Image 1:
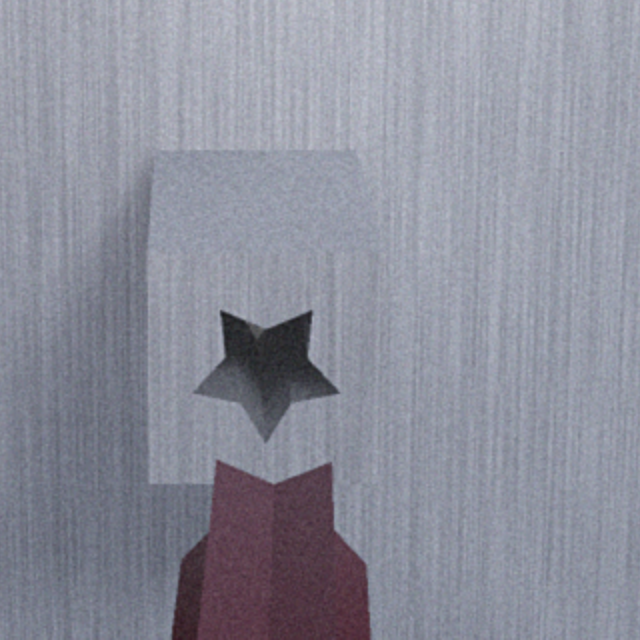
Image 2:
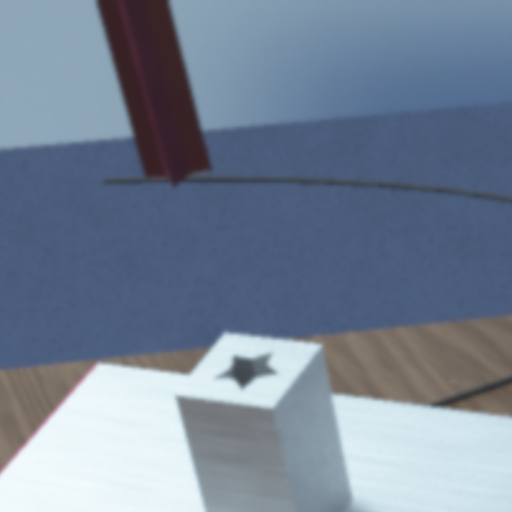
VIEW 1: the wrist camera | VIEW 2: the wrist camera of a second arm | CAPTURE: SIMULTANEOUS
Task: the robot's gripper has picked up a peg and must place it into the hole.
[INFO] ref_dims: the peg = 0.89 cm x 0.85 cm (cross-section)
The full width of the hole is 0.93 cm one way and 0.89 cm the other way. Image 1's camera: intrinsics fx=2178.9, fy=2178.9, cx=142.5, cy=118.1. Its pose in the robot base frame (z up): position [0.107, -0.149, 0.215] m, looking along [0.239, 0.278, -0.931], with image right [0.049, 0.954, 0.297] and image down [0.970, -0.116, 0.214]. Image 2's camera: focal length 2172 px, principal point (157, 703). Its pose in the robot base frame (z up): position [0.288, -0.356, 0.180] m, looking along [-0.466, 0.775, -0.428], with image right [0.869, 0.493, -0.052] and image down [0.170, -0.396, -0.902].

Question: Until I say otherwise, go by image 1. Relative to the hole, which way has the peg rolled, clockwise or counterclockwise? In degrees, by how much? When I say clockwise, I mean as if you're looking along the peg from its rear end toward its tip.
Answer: 0.0 deg
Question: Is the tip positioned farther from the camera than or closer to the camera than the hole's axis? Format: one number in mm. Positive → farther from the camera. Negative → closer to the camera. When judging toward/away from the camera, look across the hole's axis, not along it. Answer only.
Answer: -2.8
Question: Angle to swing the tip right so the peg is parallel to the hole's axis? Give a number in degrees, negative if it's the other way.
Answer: -2.9
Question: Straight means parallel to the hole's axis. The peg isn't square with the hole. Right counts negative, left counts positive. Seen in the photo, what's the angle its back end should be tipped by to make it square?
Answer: -2.9°
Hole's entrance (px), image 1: (266, 370)
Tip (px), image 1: (273, 531)
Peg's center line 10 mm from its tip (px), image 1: (270, 626)
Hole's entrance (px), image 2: (248, 369)
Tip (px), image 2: (181, 169)
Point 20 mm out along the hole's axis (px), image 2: (218, 240)
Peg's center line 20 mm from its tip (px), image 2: (142, 25)
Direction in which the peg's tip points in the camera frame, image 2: [0.24, 0.70, 0.68]
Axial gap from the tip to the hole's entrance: 30.4 mm
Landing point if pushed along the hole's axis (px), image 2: (228, 369)
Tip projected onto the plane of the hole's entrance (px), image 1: (256, 328)
